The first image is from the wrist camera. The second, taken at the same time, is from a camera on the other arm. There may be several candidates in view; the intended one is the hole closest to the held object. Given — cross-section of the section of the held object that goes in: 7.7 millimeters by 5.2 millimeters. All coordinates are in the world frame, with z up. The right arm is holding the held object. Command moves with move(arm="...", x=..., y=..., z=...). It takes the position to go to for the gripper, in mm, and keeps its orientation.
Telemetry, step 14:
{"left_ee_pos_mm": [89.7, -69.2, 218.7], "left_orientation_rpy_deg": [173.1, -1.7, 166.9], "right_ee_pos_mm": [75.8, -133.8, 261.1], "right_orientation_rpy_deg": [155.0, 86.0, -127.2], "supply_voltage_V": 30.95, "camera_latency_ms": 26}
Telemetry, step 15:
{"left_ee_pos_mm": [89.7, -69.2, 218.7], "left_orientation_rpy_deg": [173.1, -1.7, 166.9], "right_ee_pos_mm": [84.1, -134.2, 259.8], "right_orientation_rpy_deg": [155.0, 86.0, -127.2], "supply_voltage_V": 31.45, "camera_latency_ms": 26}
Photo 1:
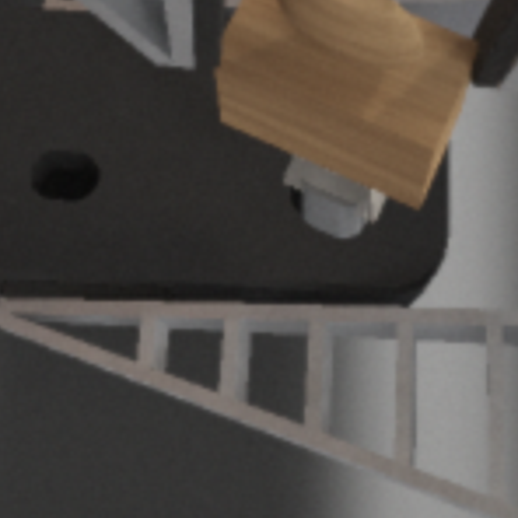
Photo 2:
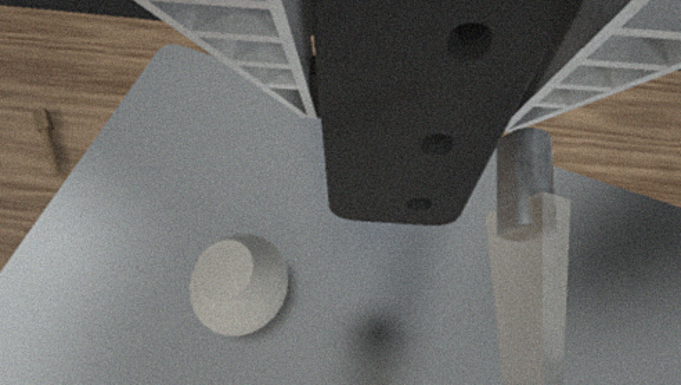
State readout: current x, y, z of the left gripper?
[89.7, -69.2, 218.7]

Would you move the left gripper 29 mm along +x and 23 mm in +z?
move(arm="left", x=118.7, y=-69.2, z=241.7)

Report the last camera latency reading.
26 ms
